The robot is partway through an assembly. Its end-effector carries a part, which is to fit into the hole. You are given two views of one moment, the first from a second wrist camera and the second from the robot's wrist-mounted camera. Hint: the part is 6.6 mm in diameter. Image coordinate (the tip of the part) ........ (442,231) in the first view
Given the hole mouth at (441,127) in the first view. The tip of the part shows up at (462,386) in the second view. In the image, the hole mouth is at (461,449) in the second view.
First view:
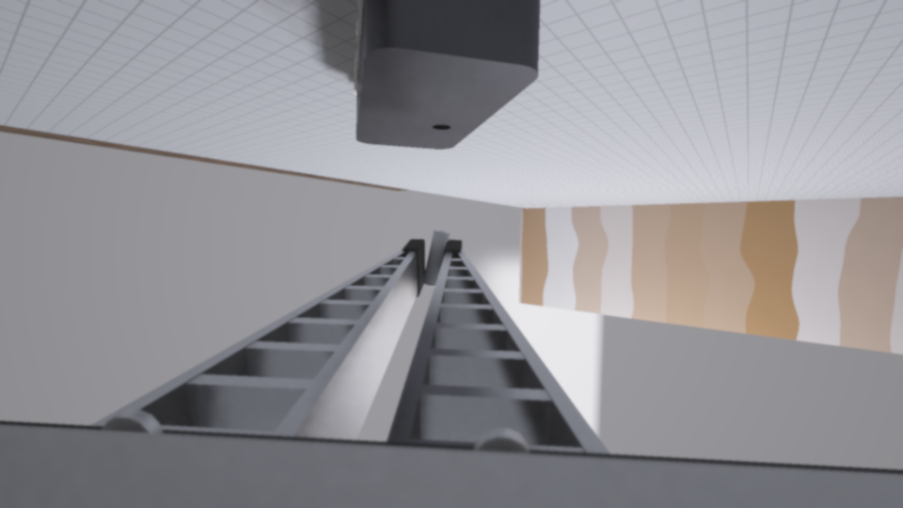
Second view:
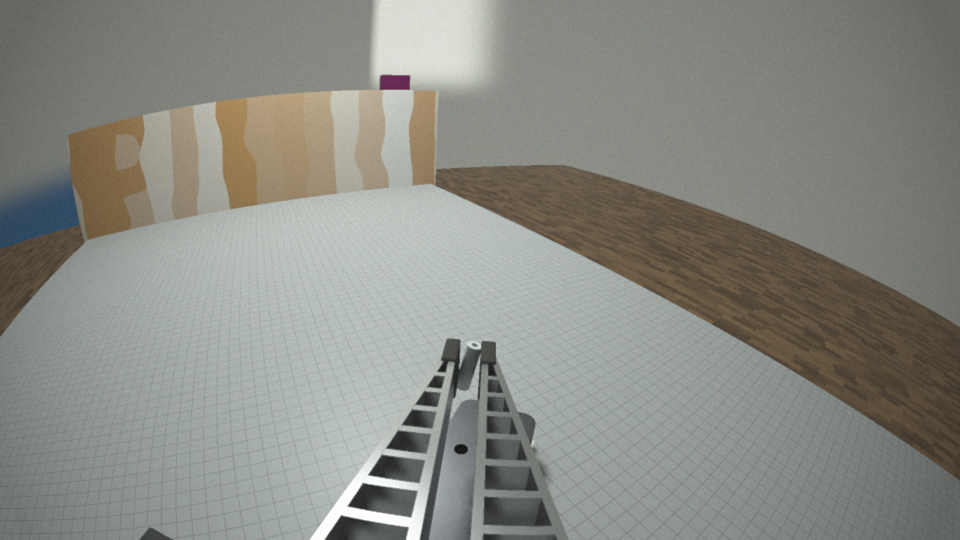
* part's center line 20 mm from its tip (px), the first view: (431,279)
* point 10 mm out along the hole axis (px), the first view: (441,153)
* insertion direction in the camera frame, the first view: [0.02, -1.00, -0.04]
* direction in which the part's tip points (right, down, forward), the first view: [0.21, -0.96, -0.17]
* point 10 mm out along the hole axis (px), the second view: (461,436)
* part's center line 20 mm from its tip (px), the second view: (473,349)
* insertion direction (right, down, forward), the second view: [-0.05, 0.91, 0.41]
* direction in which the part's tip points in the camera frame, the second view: [-0.26, 0.92, 0.30]
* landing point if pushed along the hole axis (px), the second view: (460,441)
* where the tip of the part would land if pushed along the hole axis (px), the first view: (444,130)

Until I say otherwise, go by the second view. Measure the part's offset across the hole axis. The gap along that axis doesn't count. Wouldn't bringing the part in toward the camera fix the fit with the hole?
Yes

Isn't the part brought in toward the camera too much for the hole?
No

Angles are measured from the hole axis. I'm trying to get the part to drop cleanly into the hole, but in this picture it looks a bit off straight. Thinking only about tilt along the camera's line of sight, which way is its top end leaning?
Away from the camera

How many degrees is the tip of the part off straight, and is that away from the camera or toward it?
6.1°, toward the camera

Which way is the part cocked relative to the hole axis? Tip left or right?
left

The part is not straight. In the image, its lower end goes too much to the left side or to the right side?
left

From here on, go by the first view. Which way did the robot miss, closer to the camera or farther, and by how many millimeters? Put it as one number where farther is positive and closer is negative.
+4.8 mm

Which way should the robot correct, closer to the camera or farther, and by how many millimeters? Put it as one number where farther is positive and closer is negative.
-4.8 mm
